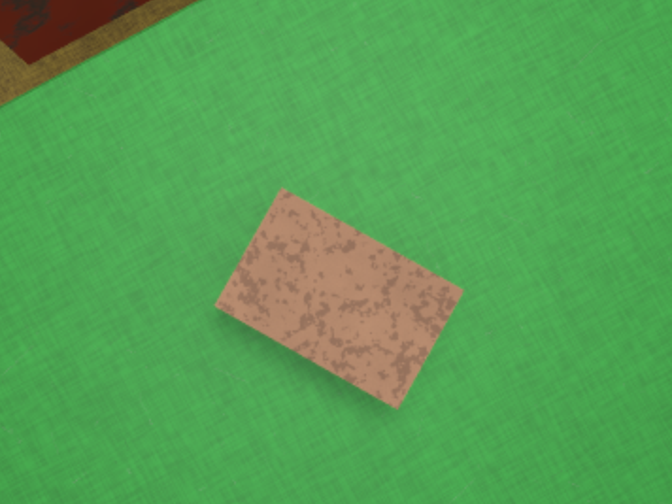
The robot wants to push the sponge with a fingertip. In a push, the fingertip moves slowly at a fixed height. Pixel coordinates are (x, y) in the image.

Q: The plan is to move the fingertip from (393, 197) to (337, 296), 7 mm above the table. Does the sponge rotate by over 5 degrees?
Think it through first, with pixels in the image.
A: In the image, it goes mostly down.
The center of mass is at (337, 297).
The push's line passes through the center of mass.
Pushing down, through the center of mass, slides it with almost no turn.
Answer: No.
